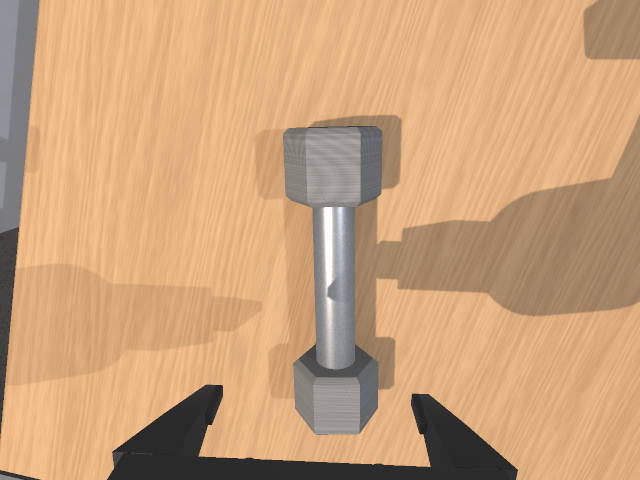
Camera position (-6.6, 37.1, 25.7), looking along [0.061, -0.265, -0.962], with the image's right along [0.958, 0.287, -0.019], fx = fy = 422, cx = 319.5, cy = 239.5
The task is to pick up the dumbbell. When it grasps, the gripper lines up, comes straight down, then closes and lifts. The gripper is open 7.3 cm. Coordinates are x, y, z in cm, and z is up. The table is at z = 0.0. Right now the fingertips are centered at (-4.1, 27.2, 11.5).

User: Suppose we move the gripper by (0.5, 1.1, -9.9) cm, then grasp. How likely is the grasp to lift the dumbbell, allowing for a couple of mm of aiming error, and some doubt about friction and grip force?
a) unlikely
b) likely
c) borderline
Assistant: b
